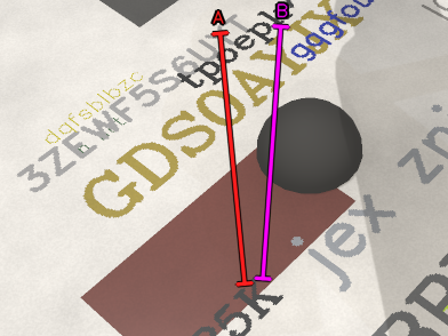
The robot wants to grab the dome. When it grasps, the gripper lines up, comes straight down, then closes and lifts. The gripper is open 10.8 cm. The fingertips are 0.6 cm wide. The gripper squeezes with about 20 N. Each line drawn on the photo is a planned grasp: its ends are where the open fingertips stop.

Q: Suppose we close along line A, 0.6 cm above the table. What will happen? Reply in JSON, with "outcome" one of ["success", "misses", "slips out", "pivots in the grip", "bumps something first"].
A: {"outcome": "misses"}
